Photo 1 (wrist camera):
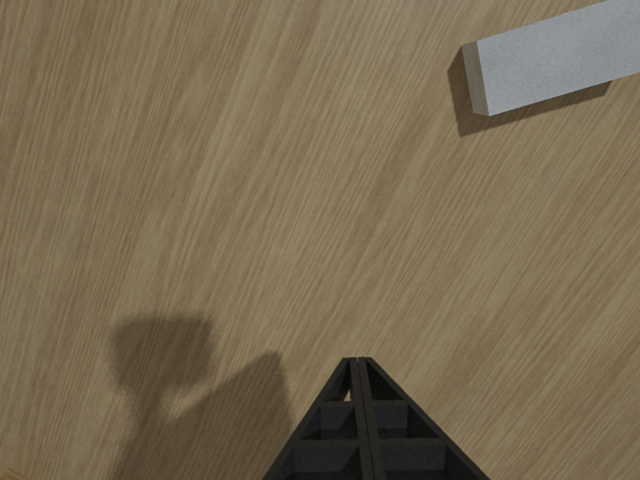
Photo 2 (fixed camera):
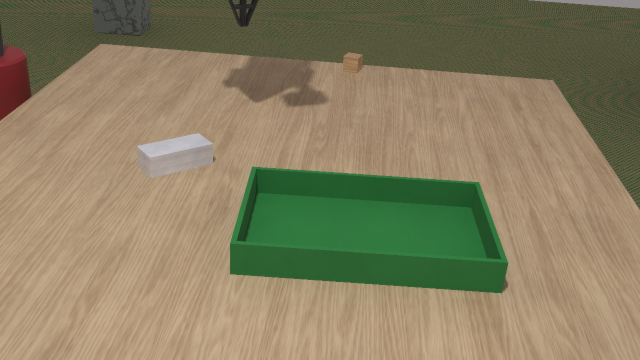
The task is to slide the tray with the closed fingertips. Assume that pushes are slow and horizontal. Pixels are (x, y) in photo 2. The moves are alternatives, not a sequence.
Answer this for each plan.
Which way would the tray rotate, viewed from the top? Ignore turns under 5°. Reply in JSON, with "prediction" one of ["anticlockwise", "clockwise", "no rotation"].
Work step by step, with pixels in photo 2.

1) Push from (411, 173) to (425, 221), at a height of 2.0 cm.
Center of mass: (364, 230)
Looking along the push, its line passes 4.5 cm left of the center of mass.
Pushing on the left turns it clockwise.
Answer: {"prediction": "clockwise"}

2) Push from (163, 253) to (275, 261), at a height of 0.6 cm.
Center of mass: (364, 230)
Looking along the push, its line passes 5.0 cm right of the center of mass.
Pushing on the right turns it counterclockwise.
Answer: {"prediction": "anticlockwise"}

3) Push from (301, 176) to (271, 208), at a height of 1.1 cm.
Center of mass: (364, 230)
Looking along the push, its line passes 7.6 cm right of the center of mass.
Pushing on the right turns it counterclockwise.
Answer: {"prediction": "anticlockwise"}

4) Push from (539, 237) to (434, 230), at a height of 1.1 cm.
Center of mass: (364, 230)
The line of the push goes through the center of mass.
That leaves almost no lever to turn it.
Answer: {"prediction": "no rotation"}

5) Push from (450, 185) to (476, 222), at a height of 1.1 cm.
Center of mass: (364, 230)
Looking along the push, its line passes 9.0 cm left of the center of mass.
Pushing on the left turns it clockwise.
Answer: {"prediction": "clockwise"}

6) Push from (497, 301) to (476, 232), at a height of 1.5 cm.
Center of mass: (364, 230)
Looking along the push, its line passes 8.4 cm right of the center of mass.
Pushing on the right turns it counterclockwise.
Answer: {"prediction": "anticlockwise"}
